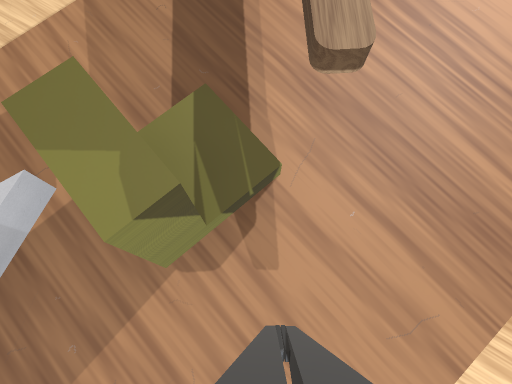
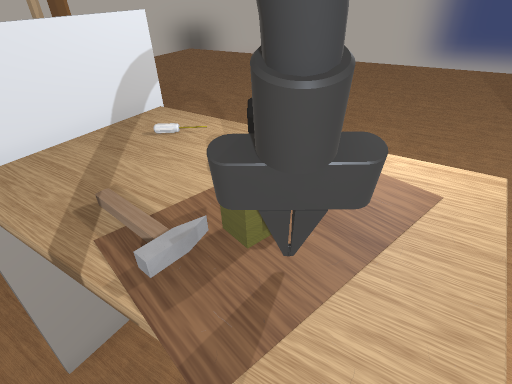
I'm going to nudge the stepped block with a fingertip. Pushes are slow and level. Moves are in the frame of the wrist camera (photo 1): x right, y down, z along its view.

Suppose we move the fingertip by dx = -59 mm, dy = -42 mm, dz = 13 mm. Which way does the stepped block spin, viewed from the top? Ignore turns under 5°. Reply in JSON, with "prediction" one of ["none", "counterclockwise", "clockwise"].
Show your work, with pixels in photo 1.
The push goes from (280, 330) to (144, 224).
In photo 1, it goes mostly left.
The center of mass is at (151, 173). Projected to the push's height, it's at (160, 185).
The push's line passes below the center of mass.
Pushing left, below the center of mass, turns it clockwise.
Answer: {"prediction": "clockwise"}
